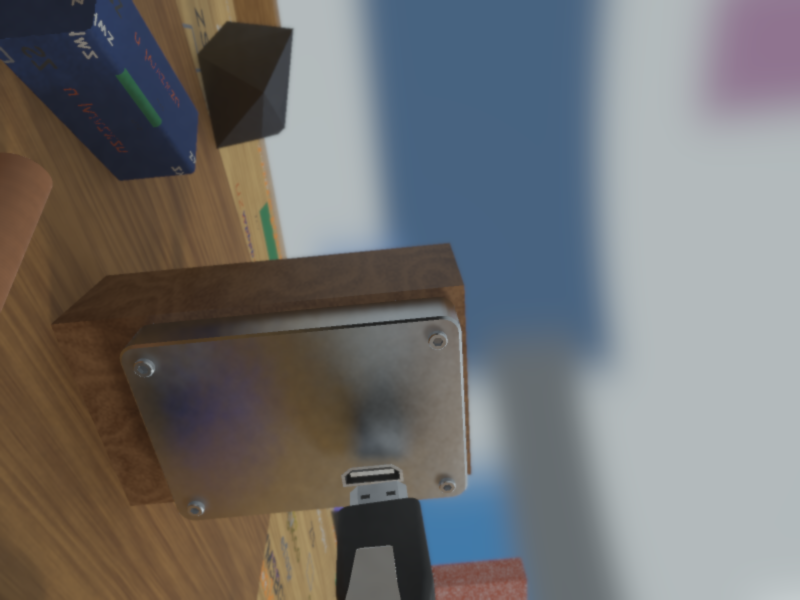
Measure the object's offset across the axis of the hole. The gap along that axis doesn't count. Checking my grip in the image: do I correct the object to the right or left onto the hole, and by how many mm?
Left, 1.6 mm
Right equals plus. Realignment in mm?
-1.6 mm
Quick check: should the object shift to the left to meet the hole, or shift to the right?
It should shift to the left.
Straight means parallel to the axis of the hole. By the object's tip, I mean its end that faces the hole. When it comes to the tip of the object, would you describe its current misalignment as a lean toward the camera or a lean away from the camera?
Away
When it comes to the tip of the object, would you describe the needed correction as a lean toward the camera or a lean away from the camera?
Toward
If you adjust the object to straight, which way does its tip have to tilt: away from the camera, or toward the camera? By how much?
Toward the camera, 4 degrees
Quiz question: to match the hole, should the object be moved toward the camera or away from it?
Away from it
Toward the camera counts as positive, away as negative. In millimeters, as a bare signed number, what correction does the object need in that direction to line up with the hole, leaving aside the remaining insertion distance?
-0.7
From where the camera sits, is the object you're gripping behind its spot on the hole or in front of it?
In front
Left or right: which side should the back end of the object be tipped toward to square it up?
Left
